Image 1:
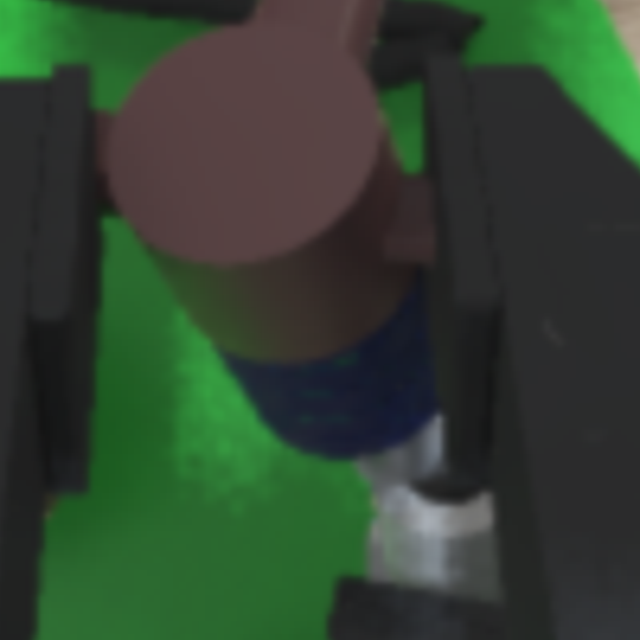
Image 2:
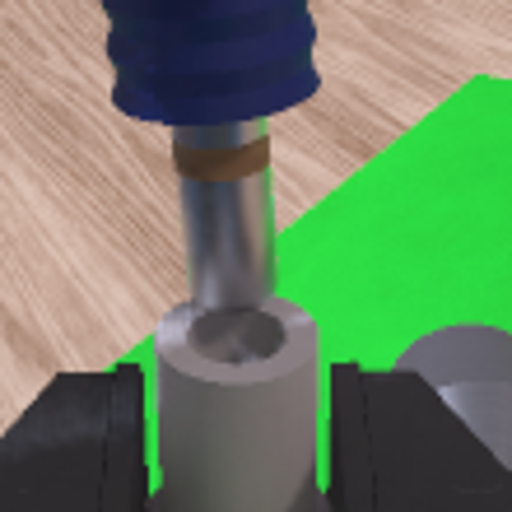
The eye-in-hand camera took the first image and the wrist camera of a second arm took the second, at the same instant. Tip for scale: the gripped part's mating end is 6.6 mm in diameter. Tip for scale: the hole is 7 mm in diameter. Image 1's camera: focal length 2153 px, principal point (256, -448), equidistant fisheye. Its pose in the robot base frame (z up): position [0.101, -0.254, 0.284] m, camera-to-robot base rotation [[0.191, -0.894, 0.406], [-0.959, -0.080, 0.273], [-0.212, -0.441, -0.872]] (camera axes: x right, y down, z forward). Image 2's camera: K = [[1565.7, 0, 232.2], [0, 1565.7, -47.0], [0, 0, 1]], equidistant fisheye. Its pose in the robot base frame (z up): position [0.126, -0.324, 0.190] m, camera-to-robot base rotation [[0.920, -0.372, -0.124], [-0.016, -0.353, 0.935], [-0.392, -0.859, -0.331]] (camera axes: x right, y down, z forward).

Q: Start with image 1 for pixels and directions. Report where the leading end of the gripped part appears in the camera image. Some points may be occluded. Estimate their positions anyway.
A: (399, 449)
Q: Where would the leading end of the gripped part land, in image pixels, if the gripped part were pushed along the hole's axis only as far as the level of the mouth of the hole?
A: (400, 455)
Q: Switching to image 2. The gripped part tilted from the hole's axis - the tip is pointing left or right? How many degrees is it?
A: Right, 4°
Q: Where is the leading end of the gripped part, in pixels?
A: (234, 295)
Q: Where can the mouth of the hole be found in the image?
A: (236, 335)
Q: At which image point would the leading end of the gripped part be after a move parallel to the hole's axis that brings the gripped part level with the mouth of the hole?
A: (234, 306)
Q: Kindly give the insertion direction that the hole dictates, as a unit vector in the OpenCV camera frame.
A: [0.01, 0.94, 0.35]
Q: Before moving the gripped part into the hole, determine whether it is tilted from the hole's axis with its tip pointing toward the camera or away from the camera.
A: Toward
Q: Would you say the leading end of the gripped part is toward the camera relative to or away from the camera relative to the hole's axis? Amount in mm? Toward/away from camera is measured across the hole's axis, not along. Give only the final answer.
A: Away, 3.6 mm
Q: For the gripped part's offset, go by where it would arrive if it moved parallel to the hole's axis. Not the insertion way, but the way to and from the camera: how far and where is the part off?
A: 3.6 mm too far from the camera
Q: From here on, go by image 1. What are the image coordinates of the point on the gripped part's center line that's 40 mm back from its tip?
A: (258, 174)
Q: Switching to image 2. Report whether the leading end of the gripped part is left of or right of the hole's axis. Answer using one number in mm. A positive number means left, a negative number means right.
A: 0.1
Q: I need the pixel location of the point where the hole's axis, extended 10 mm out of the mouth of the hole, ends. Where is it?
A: (235, 210)
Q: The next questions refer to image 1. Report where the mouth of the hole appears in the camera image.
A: (450, 462)
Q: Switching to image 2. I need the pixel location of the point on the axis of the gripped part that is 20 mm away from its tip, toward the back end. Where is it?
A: (209, 26)
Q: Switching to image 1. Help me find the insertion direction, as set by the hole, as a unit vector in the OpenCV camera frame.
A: [0.12, 0.75, 0.65]
